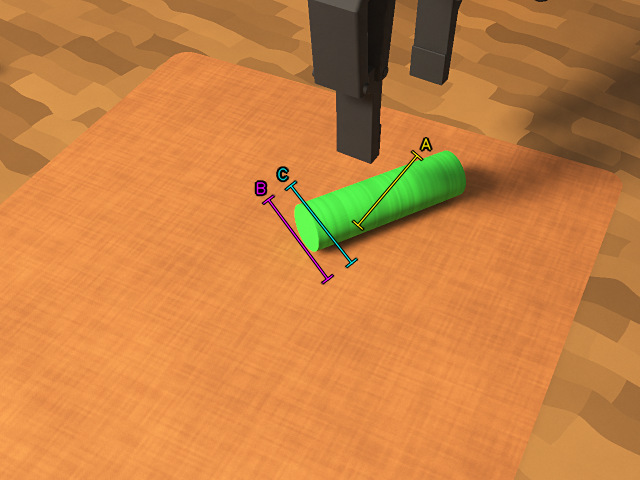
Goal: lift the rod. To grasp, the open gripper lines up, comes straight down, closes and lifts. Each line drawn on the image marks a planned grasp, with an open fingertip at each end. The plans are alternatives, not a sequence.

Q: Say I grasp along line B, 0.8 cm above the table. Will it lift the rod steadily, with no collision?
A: Yes.

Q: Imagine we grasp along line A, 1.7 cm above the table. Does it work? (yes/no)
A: no
